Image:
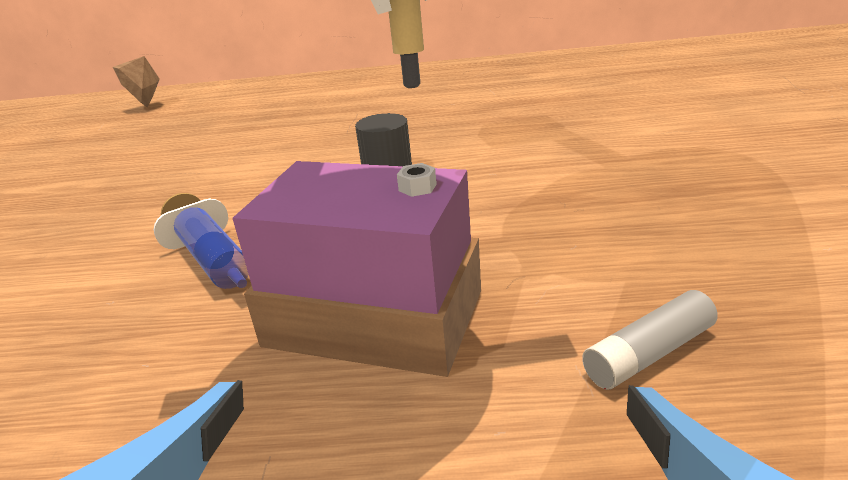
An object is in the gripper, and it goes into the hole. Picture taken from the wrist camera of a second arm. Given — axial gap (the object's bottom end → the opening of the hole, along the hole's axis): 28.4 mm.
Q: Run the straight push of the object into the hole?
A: Not yet. Tilt the object's back end 4° nearer to the camera, pivoting on its tip. Move the object 1.6 mm to the left and 1.7 mm nearer to the camera. Then slide it straight in.
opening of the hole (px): (416, 171)
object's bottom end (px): (412, 86)
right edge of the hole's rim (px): (425, 170)
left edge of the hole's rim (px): (406, 172)
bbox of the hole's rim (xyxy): [406, 167, 425, 175]
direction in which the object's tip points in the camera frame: [0.09, 0.89, 0.46]
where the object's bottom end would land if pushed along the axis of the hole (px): (420, 168)
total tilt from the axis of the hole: 4°
